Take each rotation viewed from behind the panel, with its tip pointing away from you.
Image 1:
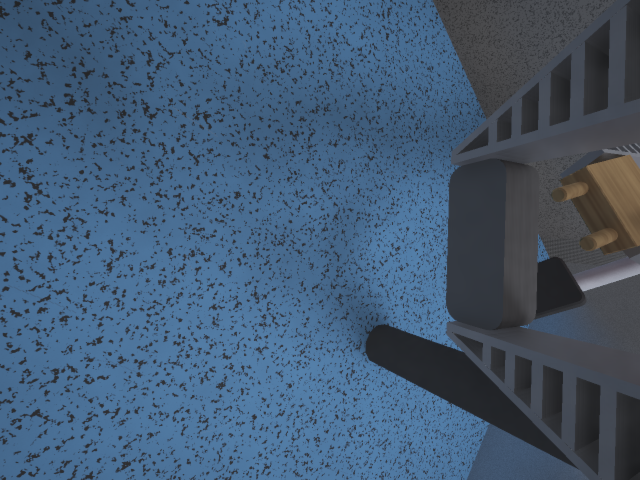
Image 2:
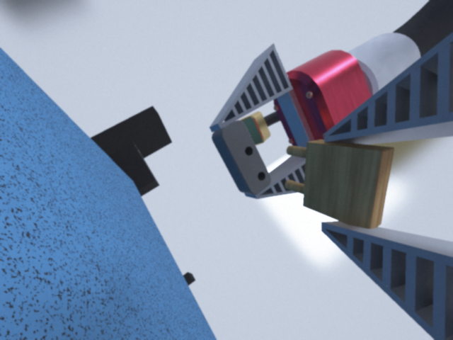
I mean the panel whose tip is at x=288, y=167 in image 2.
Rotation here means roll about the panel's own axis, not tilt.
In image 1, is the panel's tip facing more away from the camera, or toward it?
toward

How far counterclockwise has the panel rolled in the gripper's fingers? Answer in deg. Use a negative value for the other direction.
+14.2
